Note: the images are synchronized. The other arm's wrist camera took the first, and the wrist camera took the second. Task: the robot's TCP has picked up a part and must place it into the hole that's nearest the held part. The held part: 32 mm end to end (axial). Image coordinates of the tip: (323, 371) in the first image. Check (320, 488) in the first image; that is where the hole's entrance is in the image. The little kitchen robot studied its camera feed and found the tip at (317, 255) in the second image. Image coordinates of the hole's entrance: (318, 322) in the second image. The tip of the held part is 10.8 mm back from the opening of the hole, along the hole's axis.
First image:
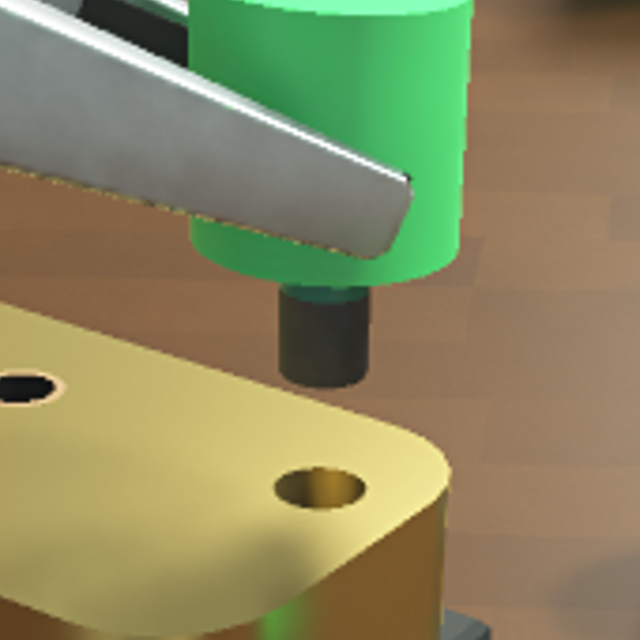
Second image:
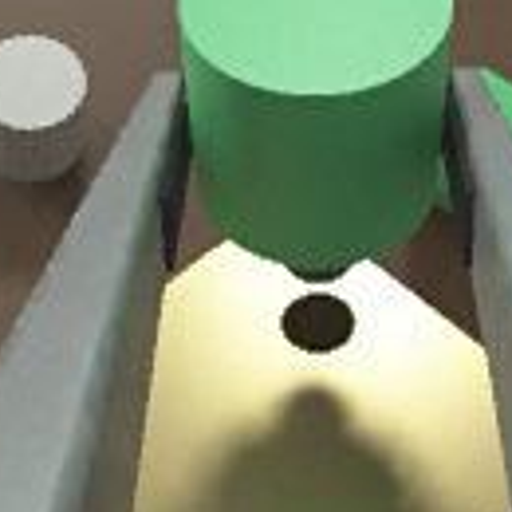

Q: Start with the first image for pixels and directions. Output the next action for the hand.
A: It's lined up and straight, so push it straight in.
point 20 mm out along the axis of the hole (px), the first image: (325, 267)
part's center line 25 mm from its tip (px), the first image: (330, 74)
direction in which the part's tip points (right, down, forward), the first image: [-0.12, 0.90, 0.41]
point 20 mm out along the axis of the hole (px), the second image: (316, 192)
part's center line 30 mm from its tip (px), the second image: (315, 17)
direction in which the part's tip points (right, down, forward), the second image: [0.00, 0.71, 0.70]
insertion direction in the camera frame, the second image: [0.00, 0.71, 0.70]
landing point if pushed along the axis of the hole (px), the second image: (318, 322)
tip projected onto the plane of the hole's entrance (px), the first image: (320, 488)
